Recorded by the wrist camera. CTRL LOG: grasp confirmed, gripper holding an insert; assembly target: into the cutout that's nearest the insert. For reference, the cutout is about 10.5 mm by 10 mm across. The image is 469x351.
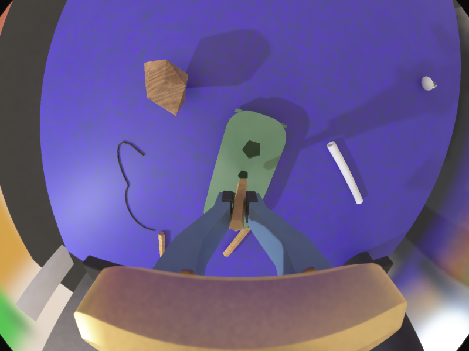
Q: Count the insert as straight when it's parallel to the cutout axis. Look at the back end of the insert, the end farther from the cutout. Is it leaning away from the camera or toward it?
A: Toward it

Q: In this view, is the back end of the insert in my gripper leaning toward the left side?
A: Yes
